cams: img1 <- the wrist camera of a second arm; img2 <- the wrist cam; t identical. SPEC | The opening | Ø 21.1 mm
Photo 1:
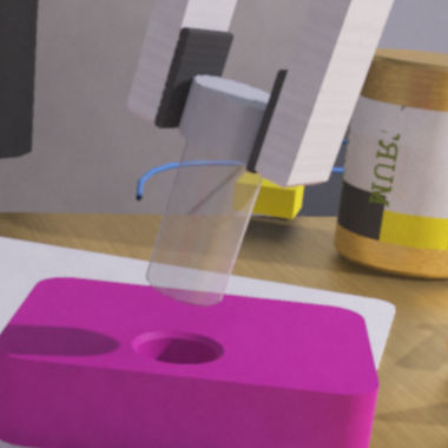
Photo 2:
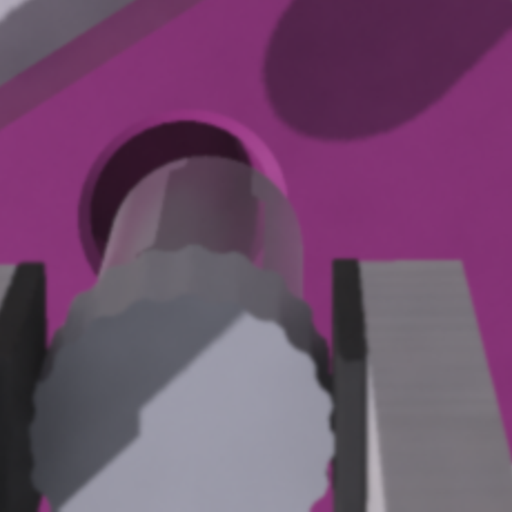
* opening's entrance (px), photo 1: (178, 346)
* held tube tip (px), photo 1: (183, 289)
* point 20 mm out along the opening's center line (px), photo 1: (184, 273)
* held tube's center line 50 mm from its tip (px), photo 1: (244, 99)
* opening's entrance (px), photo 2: (184, 213)
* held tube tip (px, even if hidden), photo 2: (207, 245)
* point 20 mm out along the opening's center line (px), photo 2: (213, 256)
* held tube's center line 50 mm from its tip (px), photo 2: (182, 435)
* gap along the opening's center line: 16 mm
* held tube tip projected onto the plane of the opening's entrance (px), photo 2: (184, 212)
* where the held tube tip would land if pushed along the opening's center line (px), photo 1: (177, 347)
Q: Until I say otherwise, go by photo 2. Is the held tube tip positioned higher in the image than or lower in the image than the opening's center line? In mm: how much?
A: 0 mm
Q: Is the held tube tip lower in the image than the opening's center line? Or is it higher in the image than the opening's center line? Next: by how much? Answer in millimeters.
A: 0 mm
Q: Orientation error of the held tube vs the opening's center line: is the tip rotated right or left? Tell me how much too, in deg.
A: right, 11.8°
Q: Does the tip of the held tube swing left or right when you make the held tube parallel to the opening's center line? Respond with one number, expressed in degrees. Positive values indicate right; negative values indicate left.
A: -11.8
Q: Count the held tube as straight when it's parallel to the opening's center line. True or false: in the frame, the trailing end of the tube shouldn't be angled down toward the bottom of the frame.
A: True
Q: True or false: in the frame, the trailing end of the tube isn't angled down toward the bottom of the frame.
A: False
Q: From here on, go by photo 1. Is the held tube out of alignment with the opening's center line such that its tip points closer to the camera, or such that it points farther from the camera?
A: farther
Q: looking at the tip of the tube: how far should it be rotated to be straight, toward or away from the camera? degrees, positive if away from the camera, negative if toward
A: -3.4°
